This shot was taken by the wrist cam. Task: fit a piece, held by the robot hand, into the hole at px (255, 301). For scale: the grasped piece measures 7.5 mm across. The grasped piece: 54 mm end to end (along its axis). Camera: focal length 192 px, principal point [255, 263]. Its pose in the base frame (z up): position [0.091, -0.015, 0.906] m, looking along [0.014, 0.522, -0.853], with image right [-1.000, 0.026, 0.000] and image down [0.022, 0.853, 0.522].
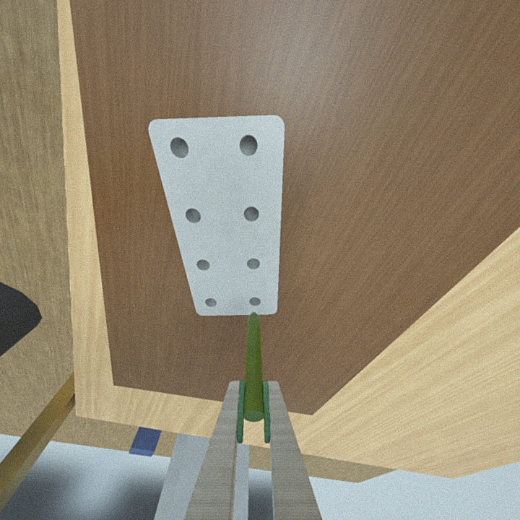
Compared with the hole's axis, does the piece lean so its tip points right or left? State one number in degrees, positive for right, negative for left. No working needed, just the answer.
0
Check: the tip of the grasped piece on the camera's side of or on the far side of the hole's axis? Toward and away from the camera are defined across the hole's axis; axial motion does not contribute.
Camera's side
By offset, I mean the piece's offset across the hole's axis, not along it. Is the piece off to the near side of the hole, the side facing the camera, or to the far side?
near
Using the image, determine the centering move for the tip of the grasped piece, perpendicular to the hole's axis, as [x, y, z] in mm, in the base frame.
[-0.3, 12.1, 0.0]
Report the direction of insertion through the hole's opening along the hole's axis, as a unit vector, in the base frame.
[0.00, 0.00, -1.00]
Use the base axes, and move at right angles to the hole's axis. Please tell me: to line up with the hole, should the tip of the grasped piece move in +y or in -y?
+y
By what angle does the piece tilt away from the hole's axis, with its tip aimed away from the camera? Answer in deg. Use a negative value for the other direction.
6
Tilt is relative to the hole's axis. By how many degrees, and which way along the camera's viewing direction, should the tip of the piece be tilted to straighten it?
6° toward the camera
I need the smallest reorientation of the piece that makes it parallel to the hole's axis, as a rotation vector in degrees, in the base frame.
[-6, 1, 0]
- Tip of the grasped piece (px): [253, 313]
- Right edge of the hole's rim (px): [260, 301]
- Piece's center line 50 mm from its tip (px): [253, 402]
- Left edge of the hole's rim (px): [249, 301]
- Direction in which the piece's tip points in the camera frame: [-0.01, -0.43, 0.90]
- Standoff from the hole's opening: 23.8 mm
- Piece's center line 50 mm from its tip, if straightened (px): [252, 409]
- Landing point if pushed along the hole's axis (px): [254, 289]
